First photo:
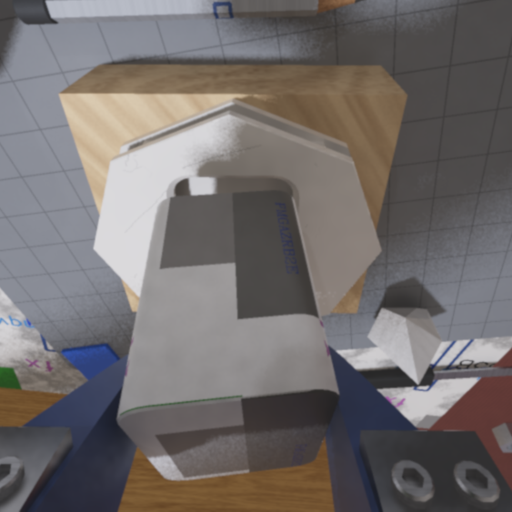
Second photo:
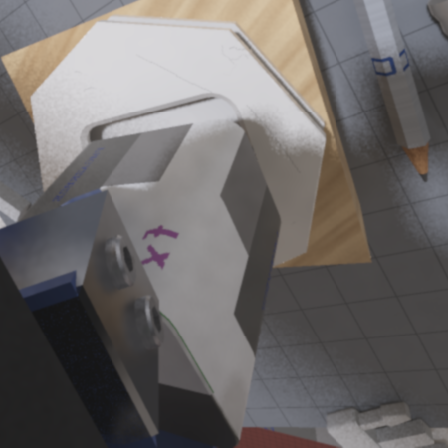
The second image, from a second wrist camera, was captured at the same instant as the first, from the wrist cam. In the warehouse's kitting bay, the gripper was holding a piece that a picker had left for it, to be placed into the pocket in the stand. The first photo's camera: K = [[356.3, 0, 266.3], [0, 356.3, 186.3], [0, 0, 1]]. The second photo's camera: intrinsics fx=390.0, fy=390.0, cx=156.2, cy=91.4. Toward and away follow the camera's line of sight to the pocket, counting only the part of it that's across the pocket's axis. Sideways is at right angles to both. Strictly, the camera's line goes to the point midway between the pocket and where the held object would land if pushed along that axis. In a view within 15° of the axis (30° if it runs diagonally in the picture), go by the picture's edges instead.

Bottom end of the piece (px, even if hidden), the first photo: x=231, y=254
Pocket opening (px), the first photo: x=236, y=244
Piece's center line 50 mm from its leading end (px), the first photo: x=236, y=435
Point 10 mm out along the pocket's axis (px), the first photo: x=233, y=264
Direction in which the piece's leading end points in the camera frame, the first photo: [-0.10, -0.66, 0.75]
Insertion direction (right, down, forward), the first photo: [0.01, -0.57, 0.82]
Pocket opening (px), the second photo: x=167, y=167
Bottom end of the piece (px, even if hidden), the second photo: x=175, y=185
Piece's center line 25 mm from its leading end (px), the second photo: x=140, y=251
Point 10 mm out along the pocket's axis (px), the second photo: x=158, y=184
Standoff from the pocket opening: 12.6 mm
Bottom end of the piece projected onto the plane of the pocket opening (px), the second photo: x=187, y=163
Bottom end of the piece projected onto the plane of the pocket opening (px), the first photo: x=234, y=229
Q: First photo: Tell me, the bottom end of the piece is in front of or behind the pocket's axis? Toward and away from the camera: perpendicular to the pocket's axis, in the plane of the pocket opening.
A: In front
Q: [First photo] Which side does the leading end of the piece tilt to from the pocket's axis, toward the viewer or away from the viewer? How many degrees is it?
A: Toward, 6 degrees
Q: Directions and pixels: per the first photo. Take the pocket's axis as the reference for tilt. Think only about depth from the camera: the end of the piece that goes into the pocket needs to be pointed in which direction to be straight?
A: Away from the camera
